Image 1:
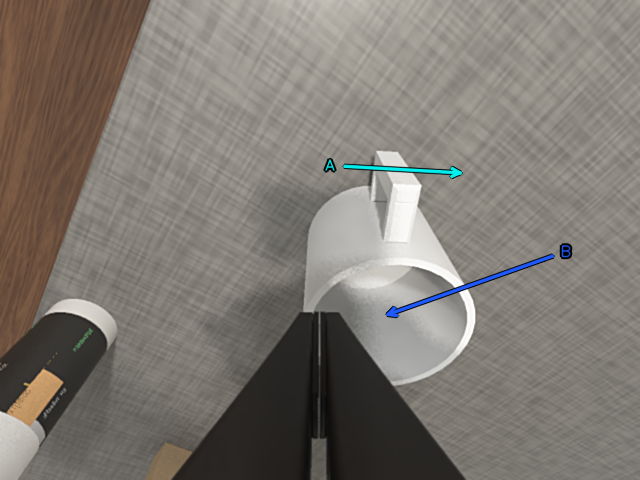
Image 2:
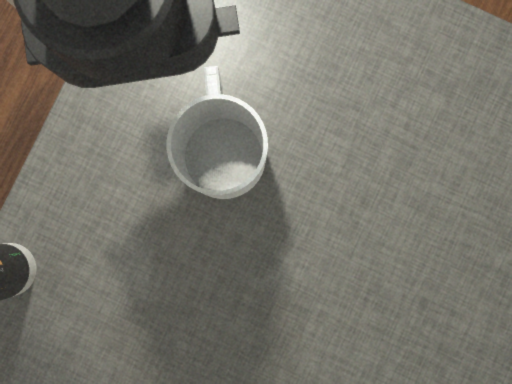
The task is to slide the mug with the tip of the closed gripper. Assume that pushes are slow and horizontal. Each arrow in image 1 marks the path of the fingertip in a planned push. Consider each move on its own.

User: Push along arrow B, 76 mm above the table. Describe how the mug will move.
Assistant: It slides, and turns clockwise by about 25° (seen from above).

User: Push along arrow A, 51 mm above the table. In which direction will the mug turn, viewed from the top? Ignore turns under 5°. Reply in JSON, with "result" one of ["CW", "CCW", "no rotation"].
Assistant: {"result": "CW"}
